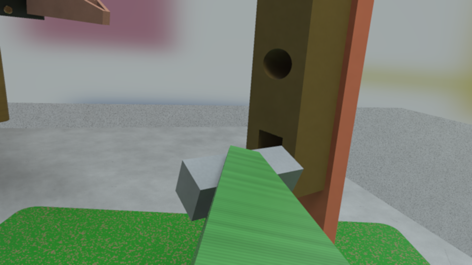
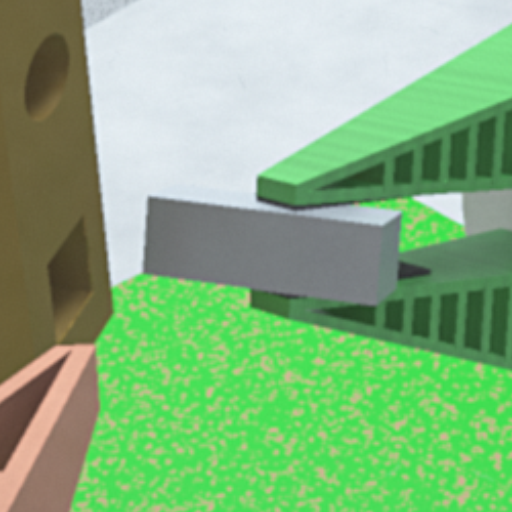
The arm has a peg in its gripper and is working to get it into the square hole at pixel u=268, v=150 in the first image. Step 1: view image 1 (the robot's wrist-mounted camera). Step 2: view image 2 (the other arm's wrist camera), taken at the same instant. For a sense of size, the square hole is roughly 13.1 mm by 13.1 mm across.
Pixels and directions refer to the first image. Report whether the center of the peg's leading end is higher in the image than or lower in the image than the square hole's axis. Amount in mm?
lower, 8.0 mm
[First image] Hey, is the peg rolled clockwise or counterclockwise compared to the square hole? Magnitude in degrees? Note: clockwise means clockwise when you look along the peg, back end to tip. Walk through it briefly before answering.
Across its tip, its midline runs from (275, 159) to (296, 182)
Matched to the square hole, that would run from (274, 164) to (298, 176)
So it's rolled about 22° clockwise
Answer: clockwise, 22 degrees
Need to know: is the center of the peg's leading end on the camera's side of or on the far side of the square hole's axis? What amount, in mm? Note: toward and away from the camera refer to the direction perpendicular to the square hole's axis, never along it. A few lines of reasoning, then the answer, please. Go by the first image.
The first image: tip at (285, 170), square hole at (268, 150)
The second image: tip at (159, 228), square hole at (71, 279)
Let g be the gap along the axis, d the offset away from the first image's camera, and s the offset downward in the first image
s ≈ 8.0 mm
In the first image it looks -4.4 mm out along the axis: 0.76 g + 0.65 d - 0.03 s = -4.4
In the second image it looks 11.5 mm out along the axis: 0.93 g - 0.17 d + 0.32 s = 11.5
Solving: g = 7.0 mm, d = -14.5 mm
Answer: camera's side, 14.5 mm
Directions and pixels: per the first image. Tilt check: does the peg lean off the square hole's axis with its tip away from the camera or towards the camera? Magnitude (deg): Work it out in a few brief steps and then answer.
If it were straight, the peg would be seen about 47° from end-on
It's seen about 49° from end-on
Its back end leans 49 - 47 = 2° away from the camera, so its tip points towards the camera
Answer: towards, 2 degrees
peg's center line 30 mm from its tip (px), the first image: (203, 187)
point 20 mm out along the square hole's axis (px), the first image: (224, 157)
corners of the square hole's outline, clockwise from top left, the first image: (258, 129), (282, 137), (278, 172), (256, 161)
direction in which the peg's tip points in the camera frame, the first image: [0.83, -0.09, 0.55]
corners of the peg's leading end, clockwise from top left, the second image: (147, 195), (176, 183), (171, 258), (141, 274)
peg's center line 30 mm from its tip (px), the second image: (356, 253)
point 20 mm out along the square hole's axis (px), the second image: (208, 294)
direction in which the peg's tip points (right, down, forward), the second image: [-0.98, -0.10, 0.19]
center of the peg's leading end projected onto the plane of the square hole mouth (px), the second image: (114, 223)
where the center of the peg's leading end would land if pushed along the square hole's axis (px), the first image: (300, 167)
